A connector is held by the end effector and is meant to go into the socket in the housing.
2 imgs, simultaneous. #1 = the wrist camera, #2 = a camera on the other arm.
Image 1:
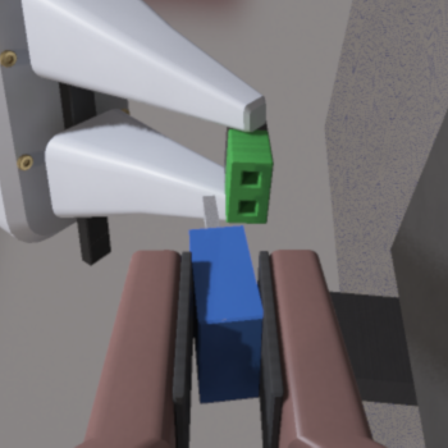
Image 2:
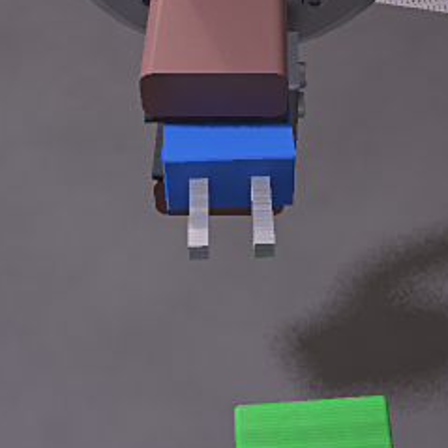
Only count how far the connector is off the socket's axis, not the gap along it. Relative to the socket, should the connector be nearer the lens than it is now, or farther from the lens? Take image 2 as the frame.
Farther
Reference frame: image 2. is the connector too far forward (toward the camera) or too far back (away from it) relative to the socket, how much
too far forward, 9.5 mm
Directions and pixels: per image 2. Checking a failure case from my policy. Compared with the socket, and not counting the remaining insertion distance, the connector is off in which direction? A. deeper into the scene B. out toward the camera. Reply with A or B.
B
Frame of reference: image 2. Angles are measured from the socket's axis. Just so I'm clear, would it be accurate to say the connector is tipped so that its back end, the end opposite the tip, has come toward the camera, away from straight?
No
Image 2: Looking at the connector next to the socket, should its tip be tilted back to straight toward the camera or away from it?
Its tip should be tilted back away from the camera.
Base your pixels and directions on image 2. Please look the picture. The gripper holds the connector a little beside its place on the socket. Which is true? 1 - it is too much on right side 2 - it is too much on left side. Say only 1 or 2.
2
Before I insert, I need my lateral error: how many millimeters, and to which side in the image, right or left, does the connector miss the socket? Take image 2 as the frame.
8.0 mm, left
